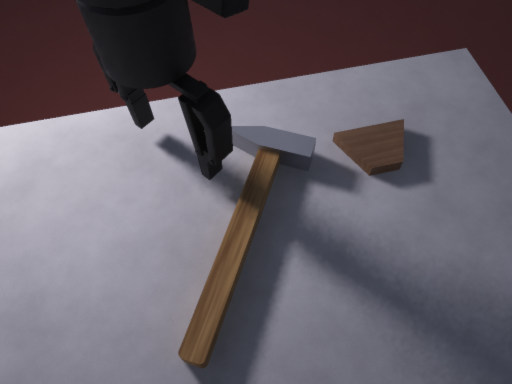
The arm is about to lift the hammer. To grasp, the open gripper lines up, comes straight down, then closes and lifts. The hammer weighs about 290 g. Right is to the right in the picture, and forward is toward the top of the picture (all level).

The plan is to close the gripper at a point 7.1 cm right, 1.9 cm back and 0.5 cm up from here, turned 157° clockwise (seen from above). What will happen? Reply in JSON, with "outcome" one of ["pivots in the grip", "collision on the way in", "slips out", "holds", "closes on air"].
{"outcome": "closes on air"}
